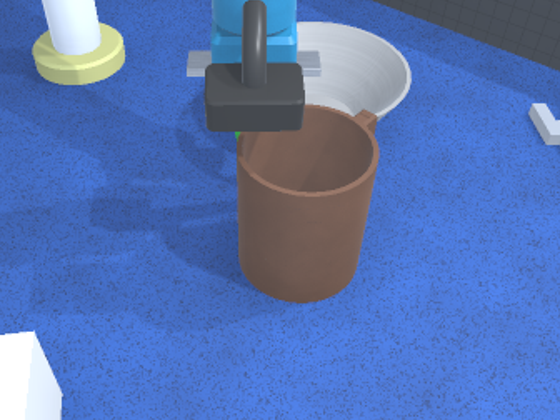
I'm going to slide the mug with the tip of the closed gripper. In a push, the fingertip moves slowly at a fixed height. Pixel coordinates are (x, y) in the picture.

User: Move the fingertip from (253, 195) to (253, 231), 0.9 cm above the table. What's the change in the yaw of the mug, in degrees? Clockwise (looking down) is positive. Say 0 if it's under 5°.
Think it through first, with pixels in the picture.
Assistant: In the picture, it goes mostly down.
The center of mass is at (306, 208). Projected to the push's height, it's at (303, 242).
The push's line passes left of the center of mass.
Pushing down, left of the center of mass, turns it counterclockwise.
Answer: -21
